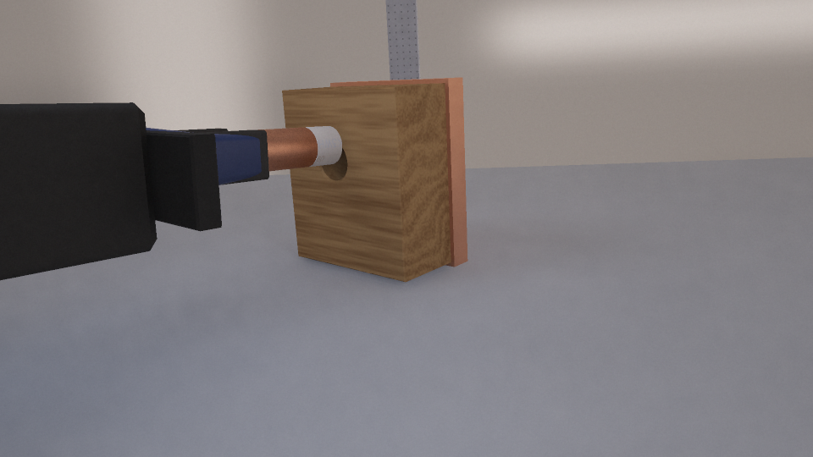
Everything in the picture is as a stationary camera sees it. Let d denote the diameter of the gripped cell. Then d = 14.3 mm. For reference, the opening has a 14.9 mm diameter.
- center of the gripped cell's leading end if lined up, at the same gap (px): (331, 161)
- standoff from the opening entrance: 0.5 mm

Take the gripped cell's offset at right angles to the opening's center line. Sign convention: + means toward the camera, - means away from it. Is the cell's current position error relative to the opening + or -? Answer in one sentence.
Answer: The error is +.
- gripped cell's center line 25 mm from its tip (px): (275, 149)
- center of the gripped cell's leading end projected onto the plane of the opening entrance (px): (331, 145)

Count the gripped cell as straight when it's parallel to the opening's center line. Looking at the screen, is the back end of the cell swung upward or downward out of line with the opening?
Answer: upward

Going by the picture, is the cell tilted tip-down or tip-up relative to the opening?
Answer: tip-down
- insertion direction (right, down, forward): [0.65, -0.22, 0.72]
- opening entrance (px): (332, 161)
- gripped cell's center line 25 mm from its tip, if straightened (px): (276, 154)
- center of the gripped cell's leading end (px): (330, 145)
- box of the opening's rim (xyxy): [319, 141, 346, 180]
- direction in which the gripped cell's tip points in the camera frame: [0.66, -0.16, 0.73]
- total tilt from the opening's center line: 3°
